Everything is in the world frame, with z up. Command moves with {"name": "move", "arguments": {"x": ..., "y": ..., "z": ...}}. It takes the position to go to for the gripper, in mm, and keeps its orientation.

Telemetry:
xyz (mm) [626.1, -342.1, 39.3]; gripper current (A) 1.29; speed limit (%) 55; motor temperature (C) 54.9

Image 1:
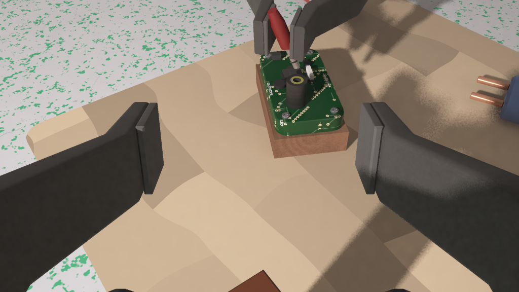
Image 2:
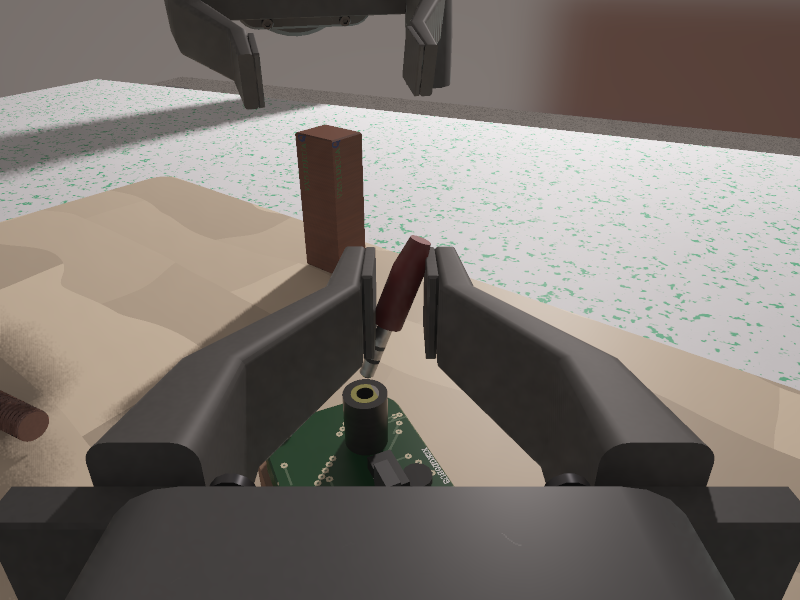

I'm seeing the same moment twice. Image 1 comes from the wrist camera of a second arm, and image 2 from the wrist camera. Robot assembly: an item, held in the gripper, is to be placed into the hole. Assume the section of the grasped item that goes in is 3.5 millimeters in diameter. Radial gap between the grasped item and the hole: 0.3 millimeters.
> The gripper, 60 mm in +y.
{"name": "move", "arguments": {"x": 626.1, "y": -282.1, "z": 39.3}}

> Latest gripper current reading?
1.29 A
